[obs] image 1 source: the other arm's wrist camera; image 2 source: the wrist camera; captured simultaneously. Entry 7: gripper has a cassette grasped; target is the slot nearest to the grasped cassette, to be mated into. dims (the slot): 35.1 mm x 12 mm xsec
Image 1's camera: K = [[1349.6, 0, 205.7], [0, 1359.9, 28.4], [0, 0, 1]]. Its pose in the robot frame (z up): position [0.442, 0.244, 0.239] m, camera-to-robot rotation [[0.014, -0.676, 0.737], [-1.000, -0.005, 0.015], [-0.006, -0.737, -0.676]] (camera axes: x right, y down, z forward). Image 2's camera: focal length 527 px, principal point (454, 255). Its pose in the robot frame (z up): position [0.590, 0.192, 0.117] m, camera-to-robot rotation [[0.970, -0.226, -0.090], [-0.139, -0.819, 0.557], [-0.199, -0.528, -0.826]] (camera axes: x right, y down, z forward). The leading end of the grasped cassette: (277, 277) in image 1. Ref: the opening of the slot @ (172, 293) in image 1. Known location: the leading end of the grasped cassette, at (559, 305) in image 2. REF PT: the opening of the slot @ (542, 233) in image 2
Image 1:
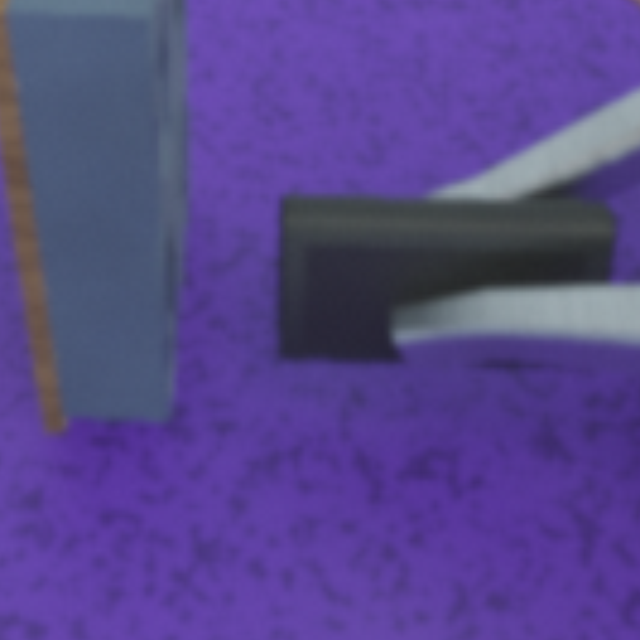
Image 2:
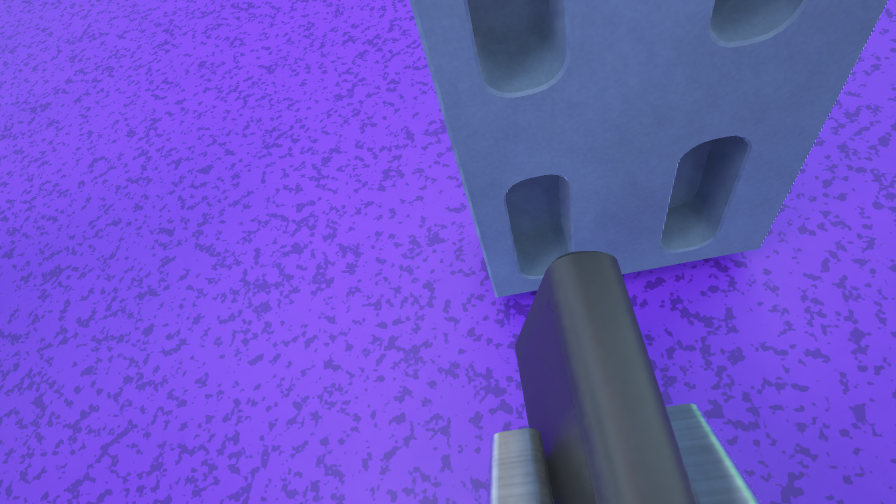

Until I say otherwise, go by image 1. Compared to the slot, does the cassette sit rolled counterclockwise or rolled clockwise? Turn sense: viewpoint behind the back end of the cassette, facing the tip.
clockwise

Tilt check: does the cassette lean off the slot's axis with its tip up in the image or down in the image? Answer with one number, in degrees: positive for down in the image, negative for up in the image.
+1

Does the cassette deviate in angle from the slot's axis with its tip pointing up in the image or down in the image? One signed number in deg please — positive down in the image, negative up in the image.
+1

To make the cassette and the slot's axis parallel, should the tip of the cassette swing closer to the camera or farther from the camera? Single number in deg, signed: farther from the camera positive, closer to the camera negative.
-1

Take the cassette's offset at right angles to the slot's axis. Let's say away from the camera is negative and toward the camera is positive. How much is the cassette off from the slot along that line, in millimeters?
+5.7 mm

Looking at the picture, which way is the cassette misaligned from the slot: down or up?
Up

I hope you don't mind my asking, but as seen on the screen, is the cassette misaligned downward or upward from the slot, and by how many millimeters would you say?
Upward, 3.7 mm

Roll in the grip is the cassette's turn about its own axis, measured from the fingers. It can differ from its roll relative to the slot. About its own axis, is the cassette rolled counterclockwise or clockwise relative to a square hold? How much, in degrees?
clockwise, 17°
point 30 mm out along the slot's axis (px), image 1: (328, 299)
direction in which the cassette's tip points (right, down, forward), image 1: [-1.00, -0.02, 0.06]
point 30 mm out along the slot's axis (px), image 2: (575, 372)
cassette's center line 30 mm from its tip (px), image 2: (603, 489)
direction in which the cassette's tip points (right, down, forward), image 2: [-0.09, -0.82, 0.57]
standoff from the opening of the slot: 20.0 mm
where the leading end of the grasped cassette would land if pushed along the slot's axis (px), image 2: (537, 214)
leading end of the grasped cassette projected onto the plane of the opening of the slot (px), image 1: (171, 273)
